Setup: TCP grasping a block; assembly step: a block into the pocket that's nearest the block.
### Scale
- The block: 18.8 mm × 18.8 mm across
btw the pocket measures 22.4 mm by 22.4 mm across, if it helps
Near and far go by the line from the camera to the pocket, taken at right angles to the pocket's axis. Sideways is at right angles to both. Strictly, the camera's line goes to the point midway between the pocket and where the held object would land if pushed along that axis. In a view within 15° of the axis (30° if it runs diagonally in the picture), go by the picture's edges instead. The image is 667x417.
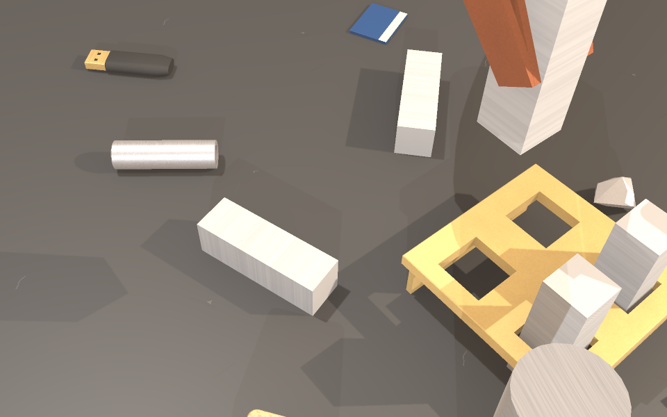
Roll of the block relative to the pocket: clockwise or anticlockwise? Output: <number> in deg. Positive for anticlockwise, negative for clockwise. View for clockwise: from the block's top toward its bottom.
-2
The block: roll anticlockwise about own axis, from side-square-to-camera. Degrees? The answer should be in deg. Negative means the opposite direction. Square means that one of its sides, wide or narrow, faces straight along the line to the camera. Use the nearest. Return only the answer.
-32
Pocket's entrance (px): (477, 267)
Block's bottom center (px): (518, 125)
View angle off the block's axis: 49°
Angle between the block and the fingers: 33°
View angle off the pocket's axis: 37°
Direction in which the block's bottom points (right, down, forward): [-0.02, 0.64, 0.77]
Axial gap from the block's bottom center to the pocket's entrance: 78.6 mm
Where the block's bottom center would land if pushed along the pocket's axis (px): (476, 267)
